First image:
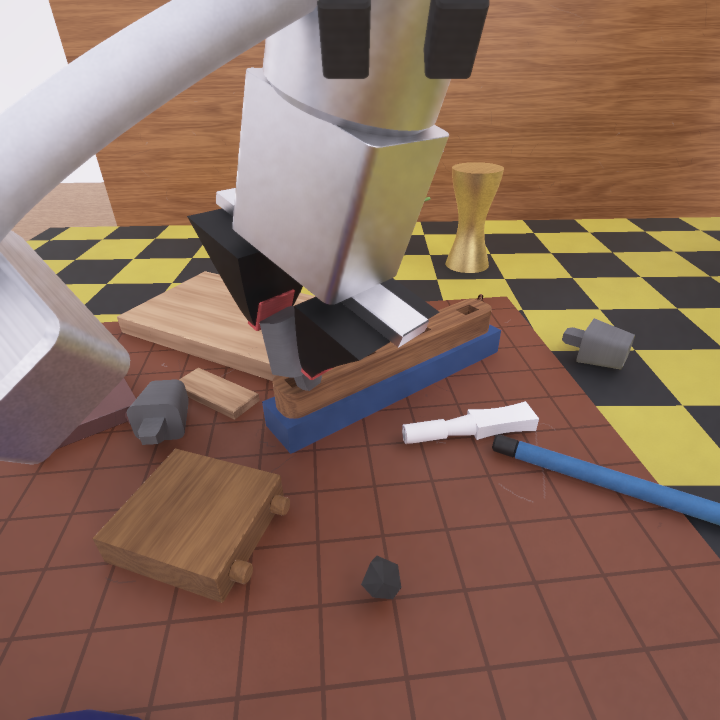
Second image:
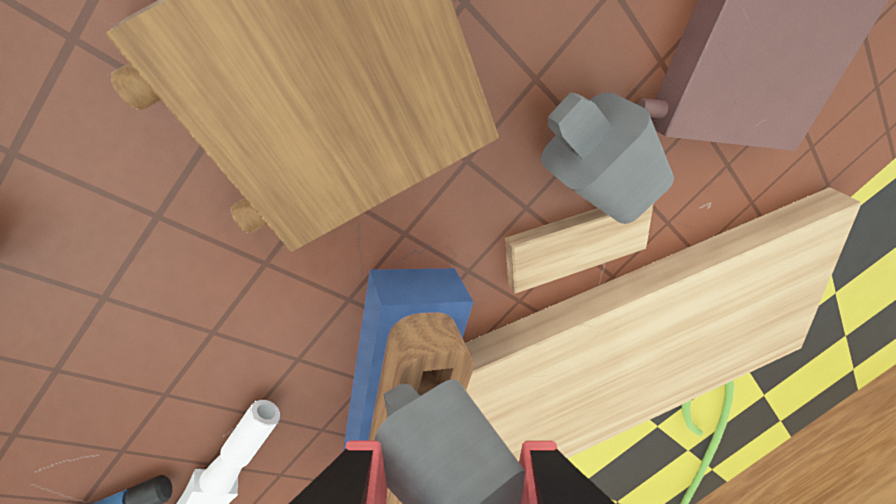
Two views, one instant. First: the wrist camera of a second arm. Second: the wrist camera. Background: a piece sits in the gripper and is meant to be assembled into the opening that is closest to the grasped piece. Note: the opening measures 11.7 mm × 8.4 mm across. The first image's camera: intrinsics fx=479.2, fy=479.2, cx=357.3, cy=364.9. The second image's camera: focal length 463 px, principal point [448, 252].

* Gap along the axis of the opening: 2.0 mm
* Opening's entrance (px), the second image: [434, 385]
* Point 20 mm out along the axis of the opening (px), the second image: [460, 452]
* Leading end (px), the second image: [393, 398]
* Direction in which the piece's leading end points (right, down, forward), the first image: [0.30, 0.87, 0.39]
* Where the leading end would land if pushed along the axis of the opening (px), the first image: [311, 389]
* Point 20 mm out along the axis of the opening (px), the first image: [294, 344]
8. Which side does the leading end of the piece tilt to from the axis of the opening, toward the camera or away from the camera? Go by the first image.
Toward
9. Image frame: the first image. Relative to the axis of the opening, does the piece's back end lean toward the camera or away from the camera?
Away
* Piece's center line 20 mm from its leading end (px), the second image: [441, 456]
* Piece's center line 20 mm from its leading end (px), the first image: [296, 348]
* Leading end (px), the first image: [311, 386]
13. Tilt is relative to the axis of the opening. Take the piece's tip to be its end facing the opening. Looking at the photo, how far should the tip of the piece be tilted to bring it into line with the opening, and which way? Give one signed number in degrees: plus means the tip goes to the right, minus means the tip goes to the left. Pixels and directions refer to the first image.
-14°
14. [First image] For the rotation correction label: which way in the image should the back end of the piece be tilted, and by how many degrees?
Right, 14°
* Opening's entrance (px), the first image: [298, 379]
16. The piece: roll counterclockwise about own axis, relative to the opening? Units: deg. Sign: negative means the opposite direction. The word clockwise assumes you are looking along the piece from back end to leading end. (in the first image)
13
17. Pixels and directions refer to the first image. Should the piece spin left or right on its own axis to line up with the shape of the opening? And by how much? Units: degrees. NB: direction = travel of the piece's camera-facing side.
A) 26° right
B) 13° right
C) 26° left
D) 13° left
D
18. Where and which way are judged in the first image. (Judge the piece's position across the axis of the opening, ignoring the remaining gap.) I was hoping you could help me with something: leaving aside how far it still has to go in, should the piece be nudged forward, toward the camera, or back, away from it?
back
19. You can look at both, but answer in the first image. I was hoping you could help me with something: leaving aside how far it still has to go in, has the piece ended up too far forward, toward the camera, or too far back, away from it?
forward
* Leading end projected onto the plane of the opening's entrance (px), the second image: [392, 392]
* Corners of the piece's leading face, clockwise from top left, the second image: [383, 393], [401, 383], [403, 403], [386, 413]
